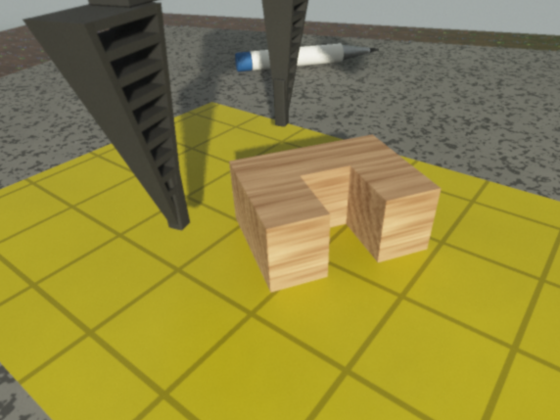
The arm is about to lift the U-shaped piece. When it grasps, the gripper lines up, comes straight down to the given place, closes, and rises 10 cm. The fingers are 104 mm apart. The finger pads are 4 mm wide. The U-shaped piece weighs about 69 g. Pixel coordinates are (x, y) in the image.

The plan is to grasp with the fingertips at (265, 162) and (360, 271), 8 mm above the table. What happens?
It's held firmly, and lifts cleanly.
